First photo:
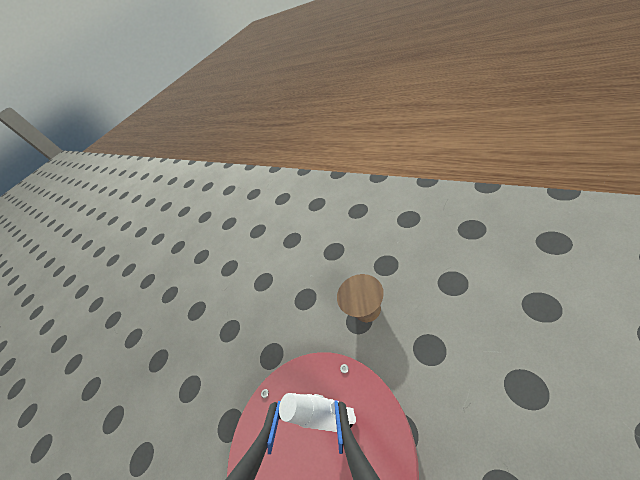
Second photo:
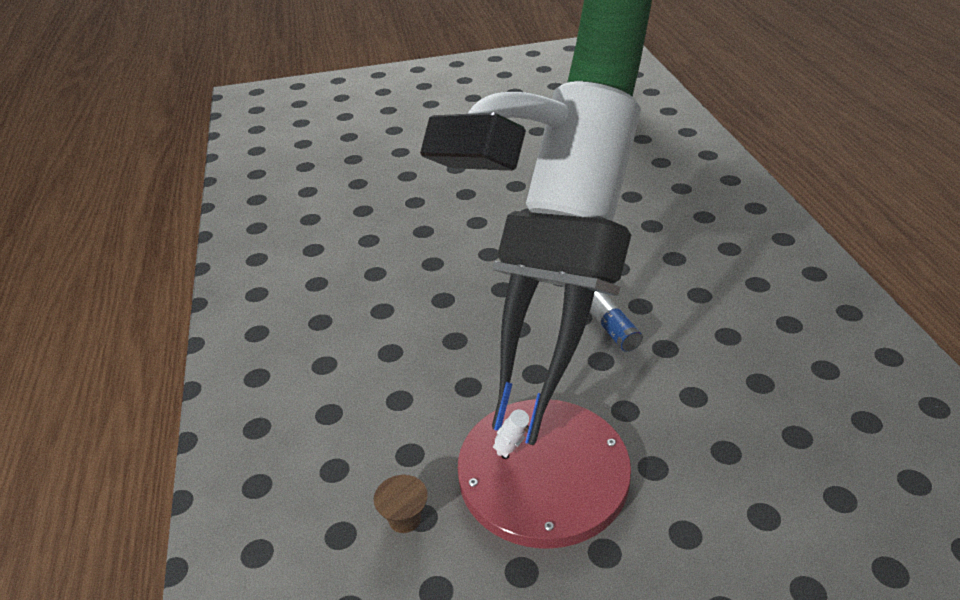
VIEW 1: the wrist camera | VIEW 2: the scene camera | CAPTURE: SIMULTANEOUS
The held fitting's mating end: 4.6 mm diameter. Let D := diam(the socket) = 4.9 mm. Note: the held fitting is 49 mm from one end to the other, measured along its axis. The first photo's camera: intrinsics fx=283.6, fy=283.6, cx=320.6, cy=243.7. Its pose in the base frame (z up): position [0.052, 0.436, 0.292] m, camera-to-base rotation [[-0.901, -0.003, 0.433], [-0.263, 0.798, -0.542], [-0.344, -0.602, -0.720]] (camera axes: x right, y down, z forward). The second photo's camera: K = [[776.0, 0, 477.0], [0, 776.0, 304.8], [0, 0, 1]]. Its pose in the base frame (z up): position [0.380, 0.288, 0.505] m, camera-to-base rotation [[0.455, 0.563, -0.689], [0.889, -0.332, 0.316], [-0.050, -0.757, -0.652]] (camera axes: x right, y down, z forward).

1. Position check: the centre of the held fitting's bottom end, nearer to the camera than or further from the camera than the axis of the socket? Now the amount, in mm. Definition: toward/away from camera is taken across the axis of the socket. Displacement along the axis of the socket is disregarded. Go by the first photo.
2.1 mm nearer
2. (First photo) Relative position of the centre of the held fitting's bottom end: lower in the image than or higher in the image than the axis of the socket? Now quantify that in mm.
2.7 mm higher
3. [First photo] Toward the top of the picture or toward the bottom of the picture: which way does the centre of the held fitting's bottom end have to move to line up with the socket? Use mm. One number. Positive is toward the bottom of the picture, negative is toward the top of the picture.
2.7
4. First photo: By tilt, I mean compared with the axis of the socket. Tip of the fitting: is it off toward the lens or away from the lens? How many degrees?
Toward the lens, 18°
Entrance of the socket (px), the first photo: (348, 423)
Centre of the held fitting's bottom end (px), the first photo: (352, 419)
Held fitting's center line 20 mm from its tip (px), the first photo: (329, 414)
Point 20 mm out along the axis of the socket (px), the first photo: (337, 417)
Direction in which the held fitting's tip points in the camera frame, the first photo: [0.65, 0.47, 0.59]
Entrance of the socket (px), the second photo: (505, 456)
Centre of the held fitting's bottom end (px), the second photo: (500, 452)
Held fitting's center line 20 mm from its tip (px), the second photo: (507, 439)
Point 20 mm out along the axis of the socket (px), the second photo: (504, 435)
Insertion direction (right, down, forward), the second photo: [0.05, 0.76, 0.65]
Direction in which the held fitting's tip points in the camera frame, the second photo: [-0.21, 0.56, 0.81]
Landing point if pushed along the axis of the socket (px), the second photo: (500, 454)
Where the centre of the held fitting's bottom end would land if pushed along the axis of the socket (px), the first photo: (353, 419)
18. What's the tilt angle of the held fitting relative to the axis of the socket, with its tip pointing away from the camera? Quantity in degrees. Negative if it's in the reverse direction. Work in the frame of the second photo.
15
